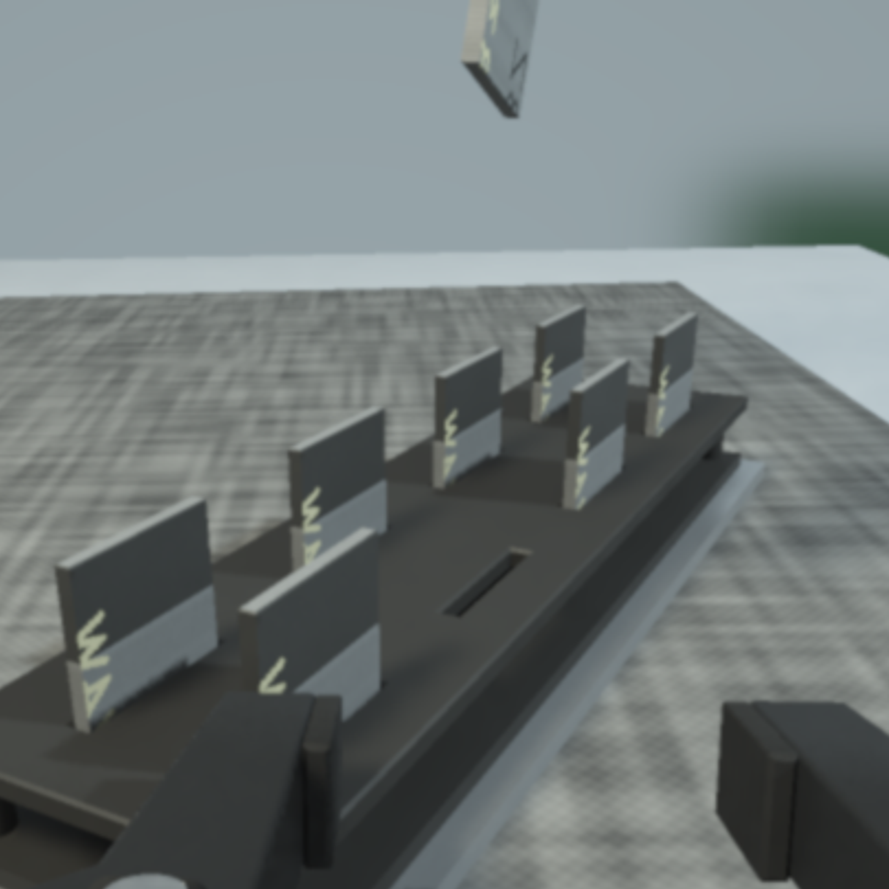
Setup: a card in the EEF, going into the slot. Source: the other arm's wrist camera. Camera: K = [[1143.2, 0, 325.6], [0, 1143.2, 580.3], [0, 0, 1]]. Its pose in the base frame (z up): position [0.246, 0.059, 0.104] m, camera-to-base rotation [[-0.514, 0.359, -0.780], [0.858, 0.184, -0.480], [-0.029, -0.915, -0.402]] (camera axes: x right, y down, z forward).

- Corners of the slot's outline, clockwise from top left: (439, 611), (511, 548), (529, 551), (458, 615)
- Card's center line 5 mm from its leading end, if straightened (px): (493, 46)
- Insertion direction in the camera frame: [0.03, 0.92, 0.40]
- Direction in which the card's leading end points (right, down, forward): [-0.15, 0.97, 0.18]
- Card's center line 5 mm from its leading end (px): (499, 48)
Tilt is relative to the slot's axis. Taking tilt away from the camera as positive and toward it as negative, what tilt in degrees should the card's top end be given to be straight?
-14°
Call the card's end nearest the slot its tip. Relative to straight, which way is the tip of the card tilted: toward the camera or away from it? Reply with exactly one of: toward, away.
toward
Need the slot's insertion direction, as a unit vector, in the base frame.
[0.00, 0.00, -1.00]
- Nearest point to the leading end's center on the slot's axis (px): (501, 93)
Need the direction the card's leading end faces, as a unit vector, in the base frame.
[0.28, -0.03, -0.96]
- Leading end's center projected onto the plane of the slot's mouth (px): (478, 578)
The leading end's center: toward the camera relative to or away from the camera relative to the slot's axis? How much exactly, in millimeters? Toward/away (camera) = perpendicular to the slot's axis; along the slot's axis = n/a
Away, 0.5 mm
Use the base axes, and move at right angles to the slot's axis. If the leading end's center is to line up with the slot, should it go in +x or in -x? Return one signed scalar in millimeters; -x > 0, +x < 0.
0.0
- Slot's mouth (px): (486, 579)
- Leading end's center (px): (492, 93)
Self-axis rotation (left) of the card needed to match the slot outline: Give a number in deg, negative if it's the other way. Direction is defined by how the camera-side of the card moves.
+10
